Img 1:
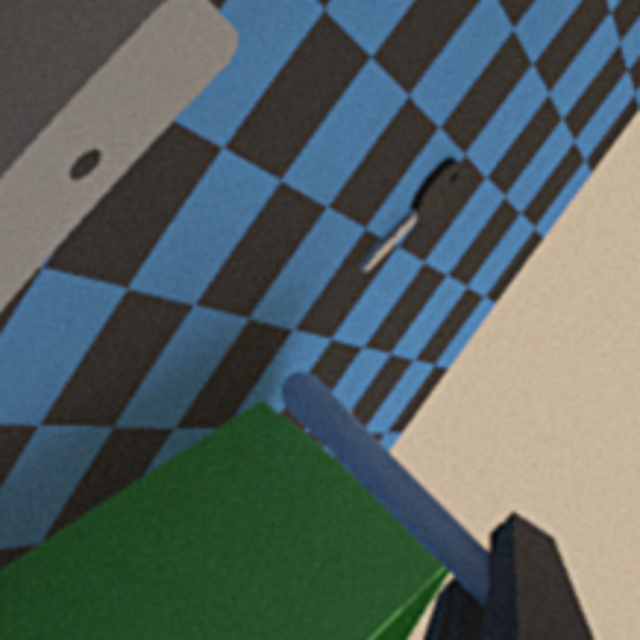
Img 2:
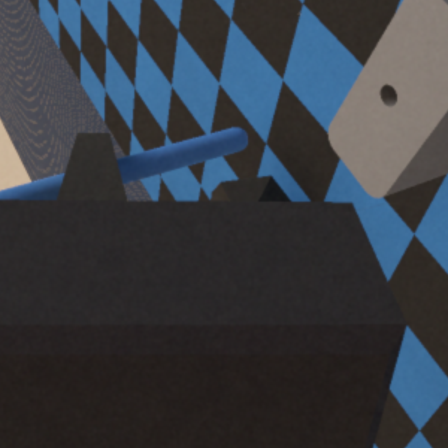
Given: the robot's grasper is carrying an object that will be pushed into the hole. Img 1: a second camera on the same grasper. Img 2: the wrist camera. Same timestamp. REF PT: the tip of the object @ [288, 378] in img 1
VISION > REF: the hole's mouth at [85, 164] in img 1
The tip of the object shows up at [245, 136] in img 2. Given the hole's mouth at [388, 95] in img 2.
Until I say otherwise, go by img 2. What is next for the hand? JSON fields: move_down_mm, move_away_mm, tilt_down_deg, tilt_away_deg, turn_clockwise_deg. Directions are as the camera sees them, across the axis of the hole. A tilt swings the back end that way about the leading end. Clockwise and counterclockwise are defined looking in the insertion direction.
{"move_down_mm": 0.0, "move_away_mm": 0.0, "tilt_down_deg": 0, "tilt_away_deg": 0, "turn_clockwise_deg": 0}
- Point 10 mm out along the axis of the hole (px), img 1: [136, 219]
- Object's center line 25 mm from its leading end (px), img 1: [448, 541]
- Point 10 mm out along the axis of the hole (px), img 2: [352, 106]
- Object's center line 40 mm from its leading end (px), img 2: [49, 191]
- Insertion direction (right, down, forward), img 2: [0.87, -0.21, 0.44]
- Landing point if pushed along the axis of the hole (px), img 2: [388, 95]
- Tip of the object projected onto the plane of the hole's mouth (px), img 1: [85, 164]
